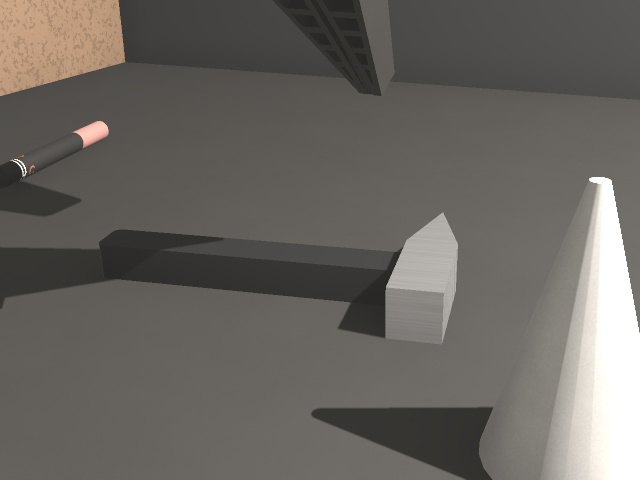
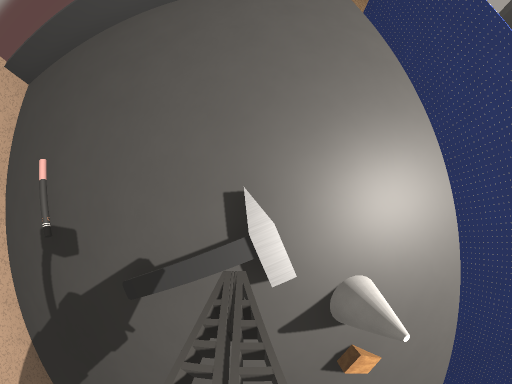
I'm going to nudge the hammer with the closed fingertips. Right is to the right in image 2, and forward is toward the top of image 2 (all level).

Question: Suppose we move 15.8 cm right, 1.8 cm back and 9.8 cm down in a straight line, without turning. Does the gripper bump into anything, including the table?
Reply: Yes
